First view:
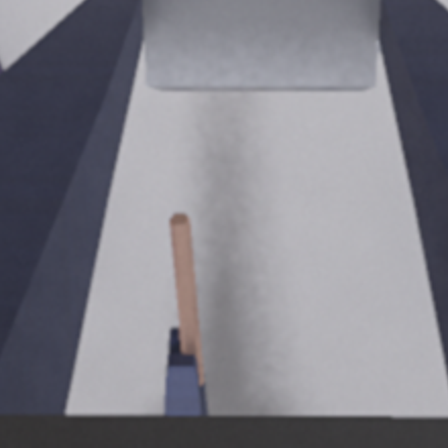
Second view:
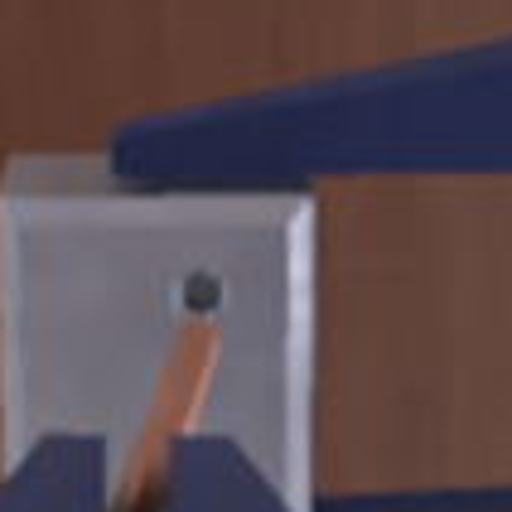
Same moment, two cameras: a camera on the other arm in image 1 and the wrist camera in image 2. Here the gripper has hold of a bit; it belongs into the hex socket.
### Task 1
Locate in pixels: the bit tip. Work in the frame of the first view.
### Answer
(179, 218)
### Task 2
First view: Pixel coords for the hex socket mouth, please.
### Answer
(207, 66)
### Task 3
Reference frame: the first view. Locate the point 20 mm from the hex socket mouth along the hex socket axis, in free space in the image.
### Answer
(209, 189)
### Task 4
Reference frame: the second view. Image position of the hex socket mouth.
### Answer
(201, 295)
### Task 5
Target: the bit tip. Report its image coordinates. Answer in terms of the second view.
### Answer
(198, 337)
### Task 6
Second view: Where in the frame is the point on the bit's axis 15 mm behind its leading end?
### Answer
(170, 416)
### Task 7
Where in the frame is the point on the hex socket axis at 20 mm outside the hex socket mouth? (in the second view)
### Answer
(199, 376)
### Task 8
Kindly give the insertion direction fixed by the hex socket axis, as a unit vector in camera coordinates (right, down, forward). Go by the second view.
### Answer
[0.04, -0.28, 0.96]
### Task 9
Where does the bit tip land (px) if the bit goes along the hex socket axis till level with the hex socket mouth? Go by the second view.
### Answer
(200, 240)
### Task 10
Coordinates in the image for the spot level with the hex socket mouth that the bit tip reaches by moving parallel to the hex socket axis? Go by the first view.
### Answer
(174, 65)
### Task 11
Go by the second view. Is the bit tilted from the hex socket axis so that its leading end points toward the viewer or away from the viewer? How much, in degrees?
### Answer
2.2° toward
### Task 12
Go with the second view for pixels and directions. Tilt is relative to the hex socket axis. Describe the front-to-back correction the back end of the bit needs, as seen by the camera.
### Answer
Leaning toward the camera
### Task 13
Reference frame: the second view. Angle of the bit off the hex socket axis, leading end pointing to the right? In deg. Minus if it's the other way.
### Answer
6.0
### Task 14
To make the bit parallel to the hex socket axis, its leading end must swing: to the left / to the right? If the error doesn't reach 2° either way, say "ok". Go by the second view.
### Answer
Left
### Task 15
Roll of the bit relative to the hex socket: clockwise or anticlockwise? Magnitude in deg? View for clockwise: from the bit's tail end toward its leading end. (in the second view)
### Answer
Unclear from this view: somewhere between 17.0° clockwise and 11.0° anticlockwise. A closer look or another angle would help.
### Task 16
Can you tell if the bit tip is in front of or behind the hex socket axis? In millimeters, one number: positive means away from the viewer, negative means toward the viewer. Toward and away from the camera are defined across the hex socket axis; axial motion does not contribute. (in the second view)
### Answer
-4
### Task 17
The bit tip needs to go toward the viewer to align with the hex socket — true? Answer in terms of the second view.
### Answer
No
